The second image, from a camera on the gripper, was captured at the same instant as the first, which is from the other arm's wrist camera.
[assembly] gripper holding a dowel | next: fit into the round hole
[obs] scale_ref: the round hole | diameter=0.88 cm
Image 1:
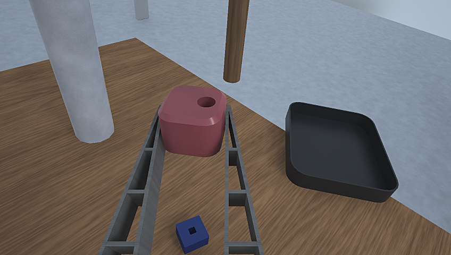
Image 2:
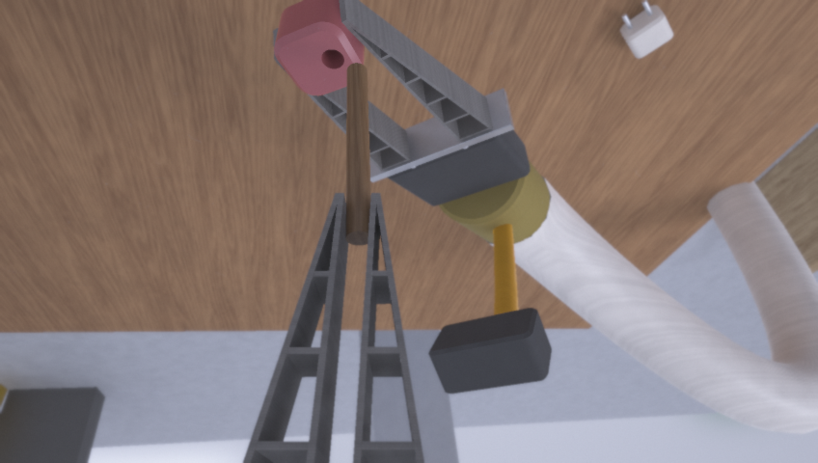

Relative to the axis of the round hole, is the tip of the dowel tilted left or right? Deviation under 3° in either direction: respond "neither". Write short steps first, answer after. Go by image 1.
Tip at [231, 78]
30 mm back along its center line: [238, 6]
If it were straight, that would be at [235, 5]
The difference has a component of 3.1 px right
At about 2.77 px/mm, that's 3.1 / 2.77 = 1.1 mm
Its back end leans asin(1.1 / 30) = 2° that way, so its tip points left
Answer: neither
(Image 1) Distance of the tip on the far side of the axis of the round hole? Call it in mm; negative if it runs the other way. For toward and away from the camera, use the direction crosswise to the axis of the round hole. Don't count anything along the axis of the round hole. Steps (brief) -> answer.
Image 1: tip at [231, 78], round hole at [206, 101]
Image 2: tip at [357, 71], round hole at [332, 59]
Let g be the gap along the axis, d the offset away from image 1's camera, and s the offset to the right in image 1
s ≈ 11.2 mm
In image 1 it looks 10.0 mm out along the axis: 0.82 g + 0.57 d - 0.03 s = 10.0
In image 2 it looks 2.7 mm out along the axis: 0.6 g - 0.58 d - 0.56 s = 2.7
Solving: g = 13.6 mm, d = -1.4 mm
Answer: -1.4
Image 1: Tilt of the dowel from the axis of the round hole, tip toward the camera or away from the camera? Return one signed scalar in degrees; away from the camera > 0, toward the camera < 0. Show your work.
If it were straight, the dowel would be seen about 60° from end-on
It's seen about 59° from end-on
Its back end leans 60 - 59 = 1° toward the camera, so its tip points away from the camera
Answer: 1
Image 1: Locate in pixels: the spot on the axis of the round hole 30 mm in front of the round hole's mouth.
[205, 39]
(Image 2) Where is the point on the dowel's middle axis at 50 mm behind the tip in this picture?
[358, 176]
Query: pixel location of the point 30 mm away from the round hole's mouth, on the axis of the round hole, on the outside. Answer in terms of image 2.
[327, 112]
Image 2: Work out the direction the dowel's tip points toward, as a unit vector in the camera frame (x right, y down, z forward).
[-0.07, -0.83, 0.56]
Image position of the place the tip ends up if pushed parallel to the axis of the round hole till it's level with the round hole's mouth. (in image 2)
[358, 48]
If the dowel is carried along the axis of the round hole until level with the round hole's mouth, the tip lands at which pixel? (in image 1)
[230, 104]
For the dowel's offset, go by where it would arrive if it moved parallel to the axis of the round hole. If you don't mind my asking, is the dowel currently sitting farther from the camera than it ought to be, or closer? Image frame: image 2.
closer
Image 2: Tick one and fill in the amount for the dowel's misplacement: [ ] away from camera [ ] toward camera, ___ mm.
Toward camera, 6.4 mm
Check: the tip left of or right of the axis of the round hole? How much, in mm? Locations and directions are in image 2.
right, 9.2 mm
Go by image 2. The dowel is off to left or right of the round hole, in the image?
Right
